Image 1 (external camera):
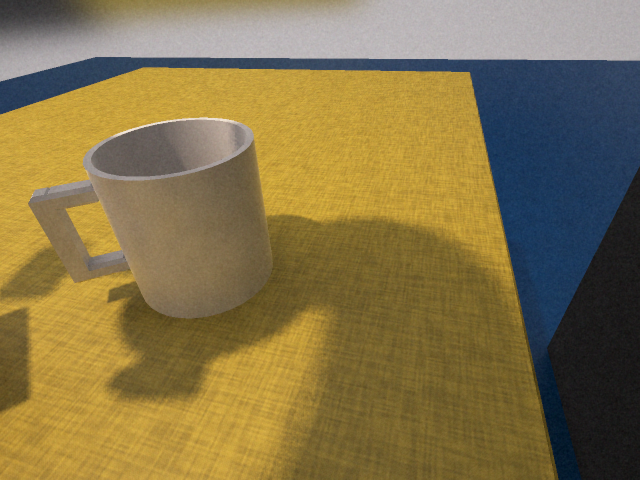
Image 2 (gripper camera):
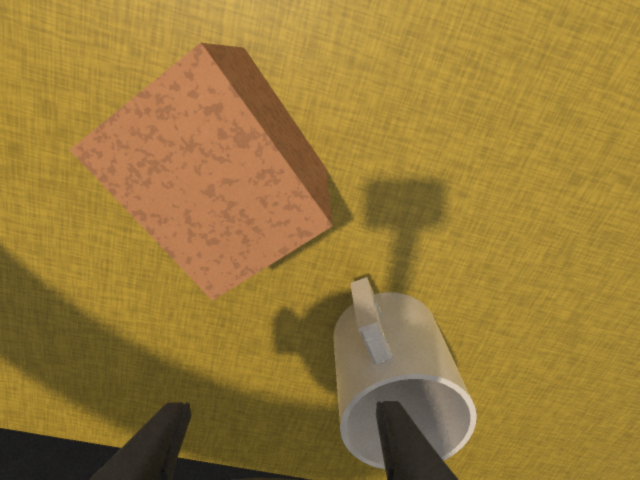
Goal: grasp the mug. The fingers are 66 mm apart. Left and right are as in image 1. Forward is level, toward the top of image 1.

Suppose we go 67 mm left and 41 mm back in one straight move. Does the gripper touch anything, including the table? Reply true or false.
false
